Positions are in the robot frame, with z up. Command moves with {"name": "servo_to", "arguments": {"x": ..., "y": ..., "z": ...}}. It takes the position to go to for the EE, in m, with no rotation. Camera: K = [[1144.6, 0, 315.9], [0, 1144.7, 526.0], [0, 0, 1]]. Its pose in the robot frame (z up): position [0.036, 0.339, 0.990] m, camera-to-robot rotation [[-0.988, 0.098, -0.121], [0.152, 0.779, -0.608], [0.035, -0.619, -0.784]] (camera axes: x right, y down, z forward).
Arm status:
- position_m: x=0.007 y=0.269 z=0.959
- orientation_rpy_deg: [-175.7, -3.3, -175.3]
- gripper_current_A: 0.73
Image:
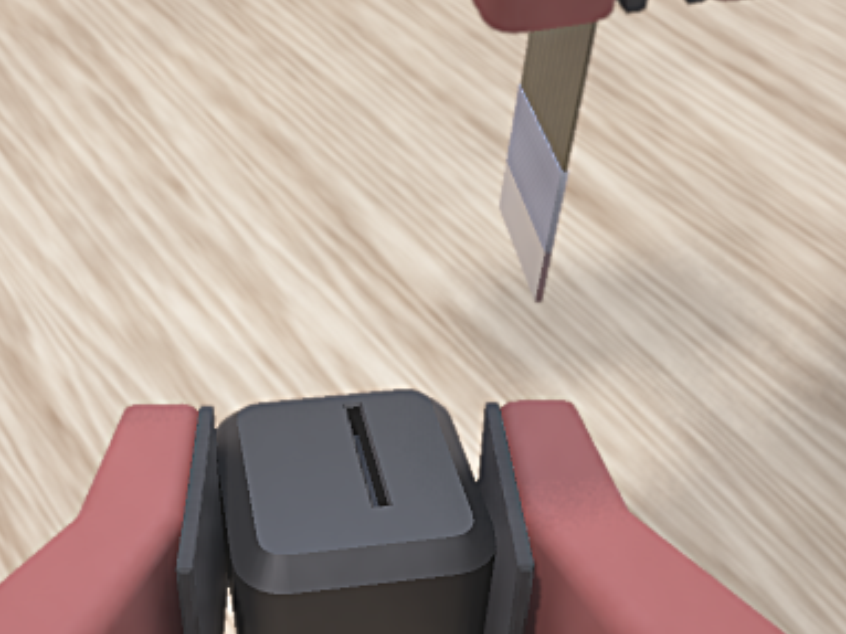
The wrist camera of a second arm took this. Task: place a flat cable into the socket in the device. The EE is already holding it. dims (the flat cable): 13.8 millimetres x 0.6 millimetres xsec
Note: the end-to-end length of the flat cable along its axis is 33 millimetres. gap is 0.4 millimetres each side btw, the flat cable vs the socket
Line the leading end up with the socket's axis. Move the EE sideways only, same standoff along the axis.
{"name": "servo_to", "arguments": {"x": 0.017, "y": 0.262, "z": 0.958}}
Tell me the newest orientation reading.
[-175.7, -3.3, -175.3]
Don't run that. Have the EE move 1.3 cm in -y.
{"name": "servo_to", "arguments": {"x": 0.007, "y": 0.256, "z": 0.959}}
